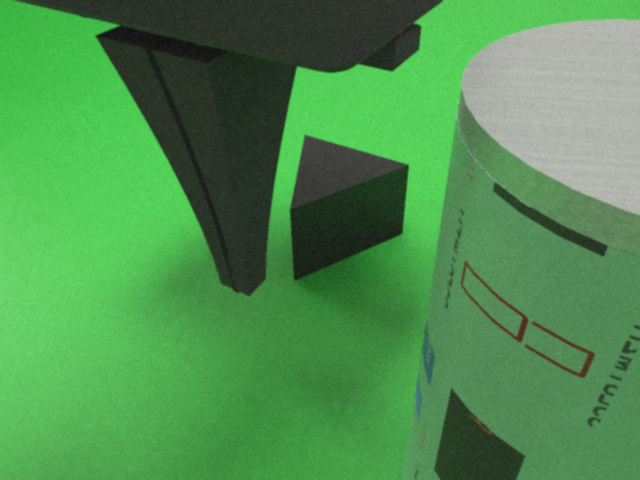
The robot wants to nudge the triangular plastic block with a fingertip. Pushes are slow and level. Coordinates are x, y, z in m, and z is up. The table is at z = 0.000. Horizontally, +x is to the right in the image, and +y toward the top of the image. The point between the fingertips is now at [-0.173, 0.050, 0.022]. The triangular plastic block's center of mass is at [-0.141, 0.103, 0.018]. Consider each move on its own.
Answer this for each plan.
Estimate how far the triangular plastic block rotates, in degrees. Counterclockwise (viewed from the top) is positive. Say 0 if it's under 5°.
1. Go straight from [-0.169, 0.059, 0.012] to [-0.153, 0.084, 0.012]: 0
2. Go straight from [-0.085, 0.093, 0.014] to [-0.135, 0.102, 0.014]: 27
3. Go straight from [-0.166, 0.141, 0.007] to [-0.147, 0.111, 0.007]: -27
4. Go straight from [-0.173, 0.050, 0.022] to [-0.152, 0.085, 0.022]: 0
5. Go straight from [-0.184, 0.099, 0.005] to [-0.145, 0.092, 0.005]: 35
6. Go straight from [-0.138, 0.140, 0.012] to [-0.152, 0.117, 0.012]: 25
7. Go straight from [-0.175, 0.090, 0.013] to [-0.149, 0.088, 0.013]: 29
